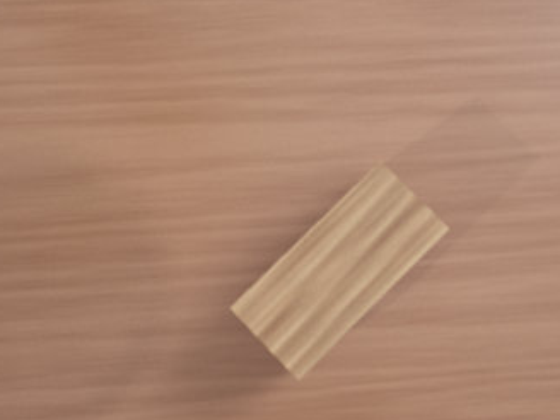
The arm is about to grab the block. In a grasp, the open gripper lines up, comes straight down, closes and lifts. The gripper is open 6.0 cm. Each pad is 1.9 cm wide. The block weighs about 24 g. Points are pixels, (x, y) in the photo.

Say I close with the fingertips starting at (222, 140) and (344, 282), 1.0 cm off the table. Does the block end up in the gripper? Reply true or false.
false
